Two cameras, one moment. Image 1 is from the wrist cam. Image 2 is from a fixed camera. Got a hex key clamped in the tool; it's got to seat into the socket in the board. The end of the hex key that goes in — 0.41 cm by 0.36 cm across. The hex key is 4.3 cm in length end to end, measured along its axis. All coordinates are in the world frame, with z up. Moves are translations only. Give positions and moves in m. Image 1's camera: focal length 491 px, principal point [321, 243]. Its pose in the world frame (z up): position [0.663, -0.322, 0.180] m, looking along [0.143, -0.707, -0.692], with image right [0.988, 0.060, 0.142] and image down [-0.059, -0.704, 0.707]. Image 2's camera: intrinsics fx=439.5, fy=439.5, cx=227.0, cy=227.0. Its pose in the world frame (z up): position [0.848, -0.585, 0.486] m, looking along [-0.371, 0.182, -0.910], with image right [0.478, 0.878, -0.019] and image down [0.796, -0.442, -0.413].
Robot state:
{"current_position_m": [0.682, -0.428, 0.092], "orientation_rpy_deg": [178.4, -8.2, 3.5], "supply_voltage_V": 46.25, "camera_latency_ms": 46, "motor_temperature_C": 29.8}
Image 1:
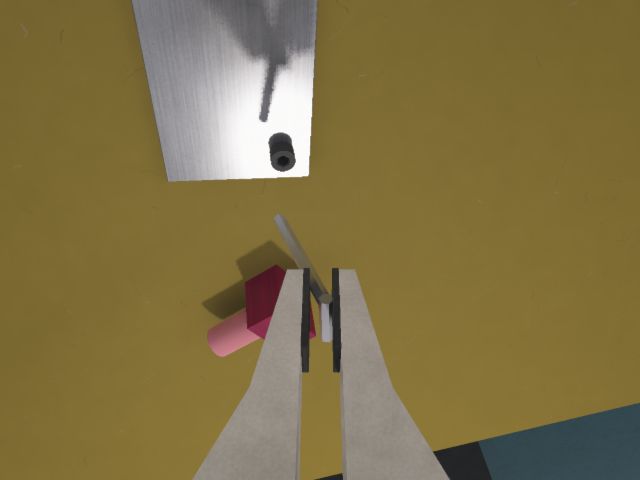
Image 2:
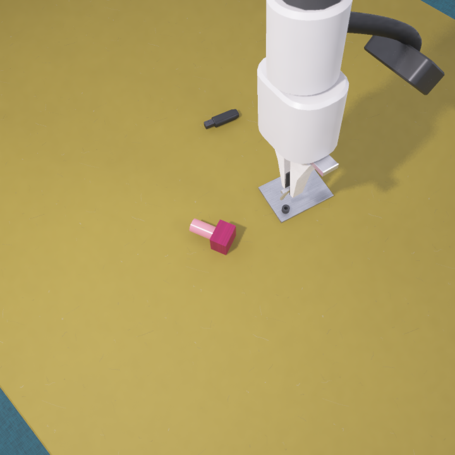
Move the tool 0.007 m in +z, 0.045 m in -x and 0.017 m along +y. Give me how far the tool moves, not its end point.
[-0.045, 0.017, 0.007]
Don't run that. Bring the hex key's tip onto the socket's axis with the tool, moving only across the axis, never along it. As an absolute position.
[0.685, -0.421, 0.092]
